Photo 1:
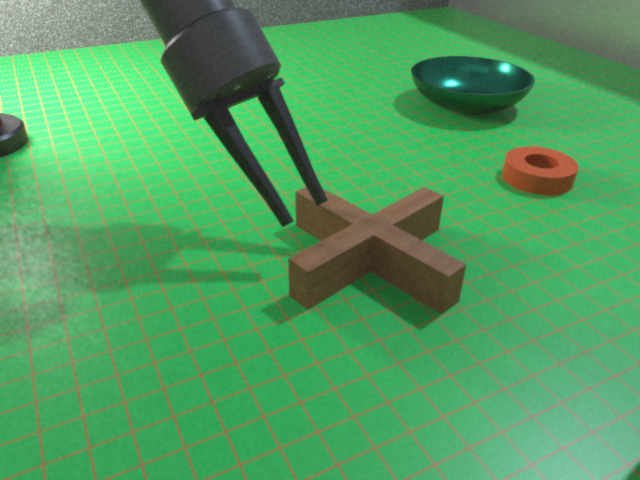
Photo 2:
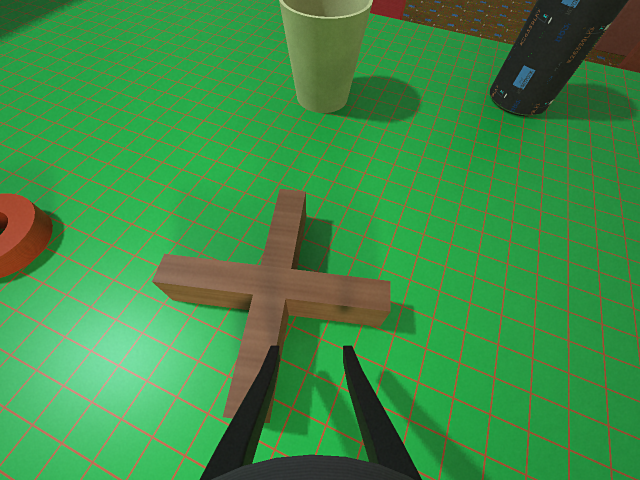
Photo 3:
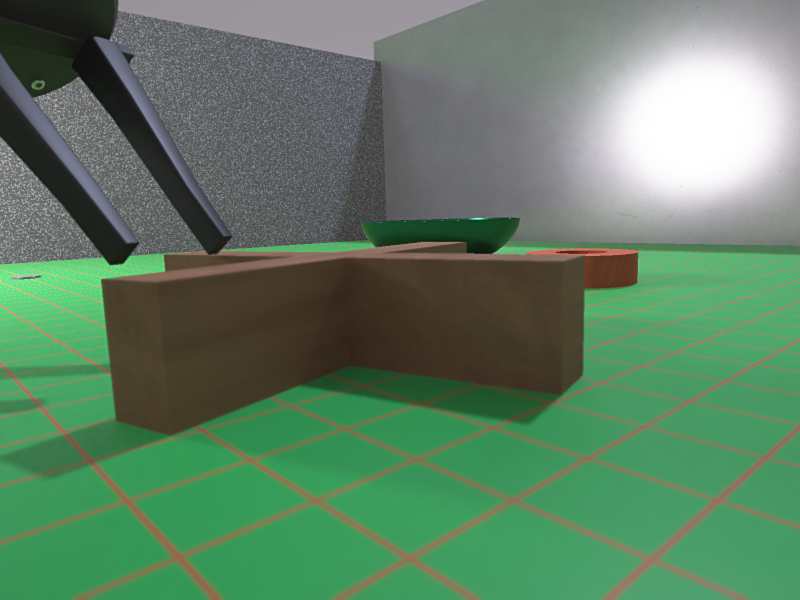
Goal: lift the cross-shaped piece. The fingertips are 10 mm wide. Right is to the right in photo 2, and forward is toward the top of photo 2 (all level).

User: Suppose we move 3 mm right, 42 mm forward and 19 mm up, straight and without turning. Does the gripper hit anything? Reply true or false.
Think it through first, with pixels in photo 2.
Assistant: Path of the gripper's tip: (311, 354) to (317, 269)
Height above the table: 37 mm to 57 mm
Nothing is in the way.
Answer: false

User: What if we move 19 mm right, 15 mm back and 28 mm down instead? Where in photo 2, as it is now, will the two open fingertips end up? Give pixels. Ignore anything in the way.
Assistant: (312, 388) and (370, 388)

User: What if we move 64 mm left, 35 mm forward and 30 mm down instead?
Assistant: (194, 308) and (245, 308)

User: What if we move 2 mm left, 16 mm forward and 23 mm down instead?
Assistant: (281, 334) and (335, 334)
